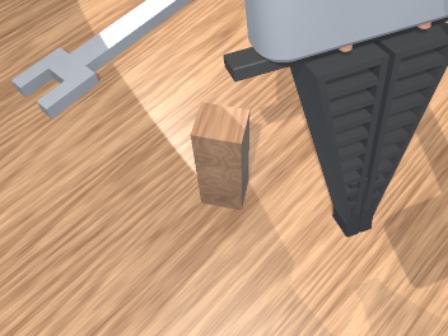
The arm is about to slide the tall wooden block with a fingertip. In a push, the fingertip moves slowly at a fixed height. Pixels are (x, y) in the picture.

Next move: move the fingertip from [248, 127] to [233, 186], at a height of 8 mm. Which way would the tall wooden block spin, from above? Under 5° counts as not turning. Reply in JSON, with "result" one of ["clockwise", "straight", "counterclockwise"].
{"result": "clockwise"}
